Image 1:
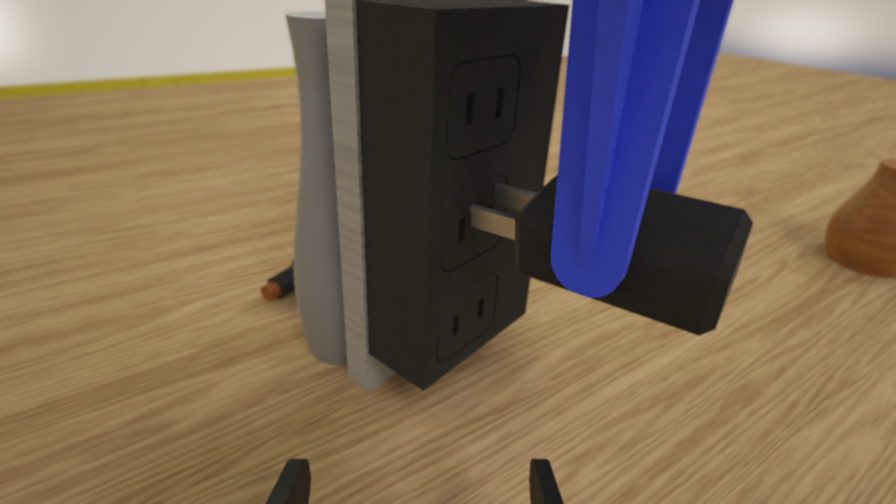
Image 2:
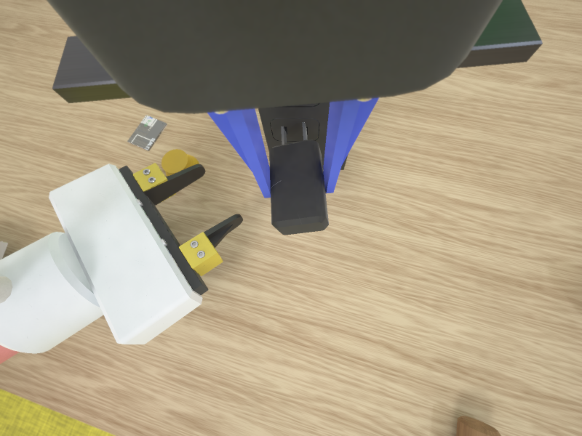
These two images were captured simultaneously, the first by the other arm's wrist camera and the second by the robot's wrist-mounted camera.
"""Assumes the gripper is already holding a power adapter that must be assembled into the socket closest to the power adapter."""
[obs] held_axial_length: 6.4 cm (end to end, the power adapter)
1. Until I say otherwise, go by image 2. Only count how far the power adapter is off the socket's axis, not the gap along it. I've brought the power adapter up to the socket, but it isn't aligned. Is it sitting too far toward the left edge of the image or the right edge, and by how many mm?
The left edge, 1 mm

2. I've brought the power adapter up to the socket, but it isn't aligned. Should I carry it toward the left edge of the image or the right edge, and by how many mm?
The right edge, 1 mm

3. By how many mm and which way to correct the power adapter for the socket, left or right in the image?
1 mm right

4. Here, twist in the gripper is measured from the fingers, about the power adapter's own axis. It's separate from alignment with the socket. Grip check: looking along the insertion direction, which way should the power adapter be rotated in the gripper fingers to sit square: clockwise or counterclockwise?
Clockwise

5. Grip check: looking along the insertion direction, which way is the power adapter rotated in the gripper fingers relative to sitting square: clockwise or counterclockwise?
Counterclockwise

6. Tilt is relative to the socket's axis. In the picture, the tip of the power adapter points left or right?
left

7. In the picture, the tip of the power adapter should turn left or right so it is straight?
right

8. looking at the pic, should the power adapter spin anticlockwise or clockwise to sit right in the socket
clockwise

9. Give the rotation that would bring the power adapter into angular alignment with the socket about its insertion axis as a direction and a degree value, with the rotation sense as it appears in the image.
clockwise 11 deg

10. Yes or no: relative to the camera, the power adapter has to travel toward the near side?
No

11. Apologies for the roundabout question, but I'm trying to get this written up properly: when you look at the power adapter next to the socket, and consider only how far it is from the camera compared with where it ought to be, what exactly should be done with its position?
Move it farther from the camera

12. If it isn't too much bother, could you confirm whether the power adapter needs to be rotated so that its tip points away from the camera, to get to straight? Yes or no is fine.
No

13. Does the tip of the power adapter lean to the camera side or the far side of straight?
It leans to the far side, by 2°.

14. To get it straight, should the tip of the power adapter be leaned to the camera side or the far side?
Lean it 2° to the camera side.
